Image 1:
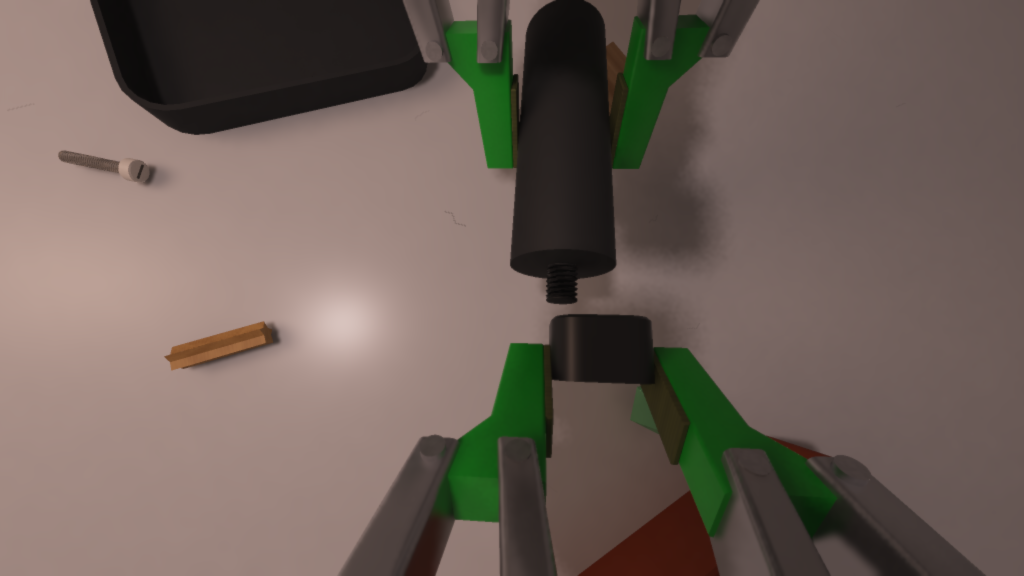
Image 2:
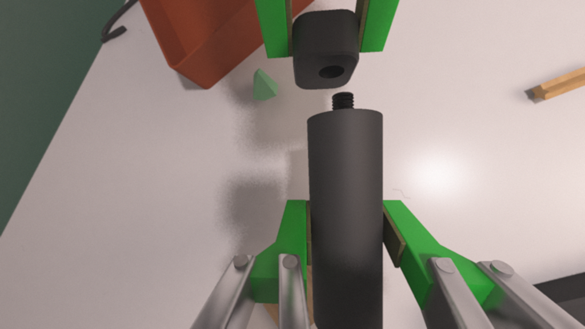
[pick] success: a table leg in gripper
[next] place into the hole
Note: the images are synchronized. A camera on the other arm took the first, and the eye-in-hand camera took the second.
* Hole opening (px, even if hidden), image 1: (585, 320)
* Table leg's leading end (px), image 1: (561, 301)
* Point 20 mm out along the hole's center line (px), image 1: (584, 251)
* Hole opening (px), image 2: (331, 72)
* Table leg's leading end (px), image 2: (342, 95)
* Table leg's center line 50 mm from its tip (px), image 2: (344, 205)
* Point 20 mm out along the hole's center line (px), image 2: (332, 119)
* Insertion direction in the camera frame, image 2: [-0.02, -1.00, 0.04]
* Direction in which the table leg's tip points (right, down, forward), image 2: [-0.01, -1.00, 0.03]
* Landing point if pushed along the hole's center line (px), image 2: (342, 81)
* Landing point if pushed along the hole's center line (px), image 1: (561, 323)

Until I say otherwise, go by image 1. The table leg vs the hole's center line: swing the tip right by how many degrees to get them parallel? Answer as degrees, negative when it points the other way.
1

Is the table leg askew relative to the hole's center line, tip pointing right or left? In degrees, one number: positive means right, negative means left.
-1

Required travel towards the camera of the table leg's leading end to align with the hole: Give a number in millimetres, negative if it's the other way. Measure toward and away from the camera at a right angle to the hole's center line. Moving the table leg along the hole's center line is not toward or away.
7.9

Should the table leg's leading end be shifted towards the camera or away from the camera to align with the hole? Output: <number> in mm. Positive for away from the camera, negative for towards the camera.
-7.9
